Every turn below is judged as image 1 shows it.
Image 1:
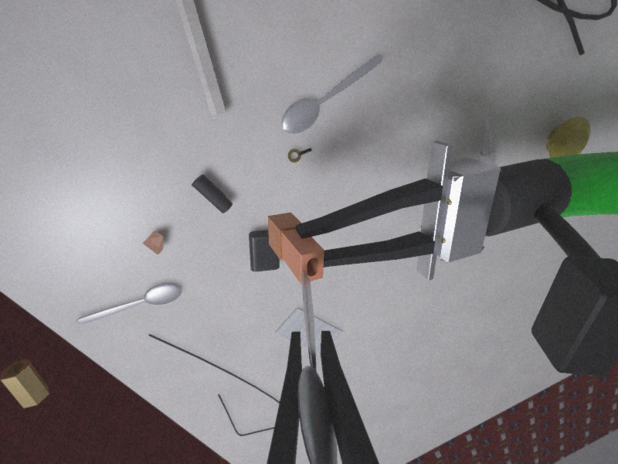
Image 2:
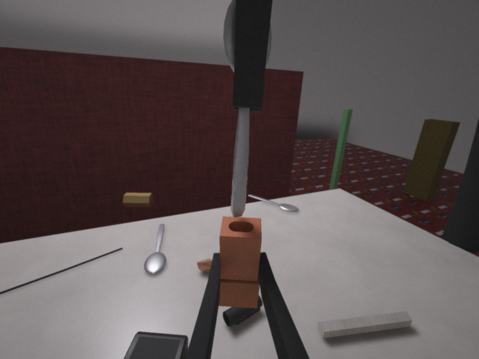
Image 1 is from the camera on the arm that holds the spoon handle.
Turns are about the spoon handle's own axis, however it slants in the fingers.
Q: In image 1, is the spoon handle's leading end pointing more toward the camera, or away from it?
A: away
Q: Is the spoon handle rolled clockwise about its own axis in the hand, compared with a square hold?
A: no
